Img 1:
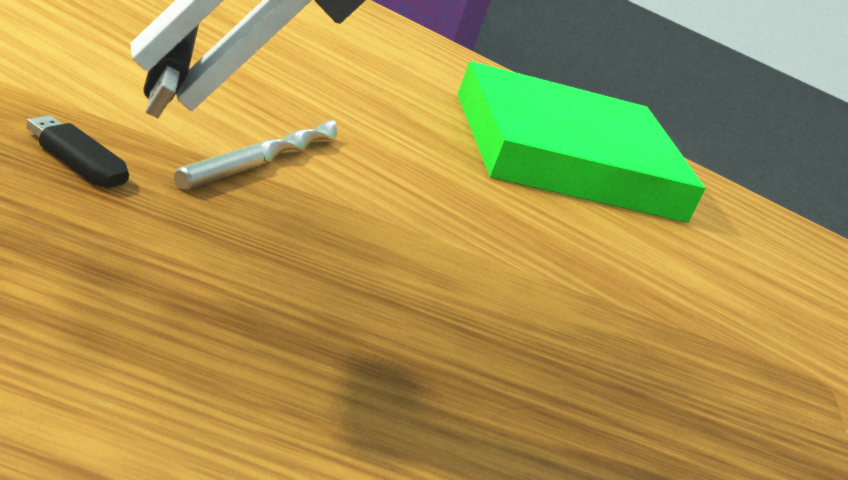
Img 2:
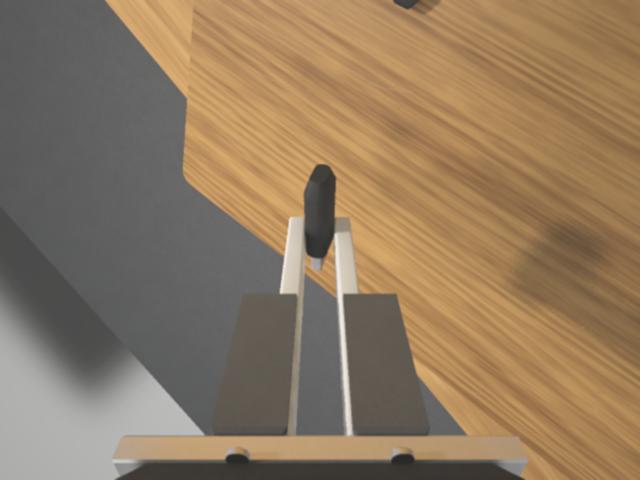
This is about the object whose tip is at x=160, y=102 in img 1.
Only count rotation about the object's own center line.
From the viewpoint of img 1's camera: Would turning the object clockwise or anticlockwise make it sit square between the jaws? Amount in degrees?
clockwise, 18 degrees
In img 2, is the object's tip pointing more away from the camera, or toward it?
away
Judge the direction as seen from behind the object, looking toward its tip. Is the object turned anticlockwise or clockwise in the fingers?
clockwise
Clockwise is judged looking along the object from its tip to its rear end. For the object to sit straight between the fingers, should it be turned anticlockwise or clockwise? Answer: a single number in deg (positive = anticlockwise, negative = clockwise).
-18
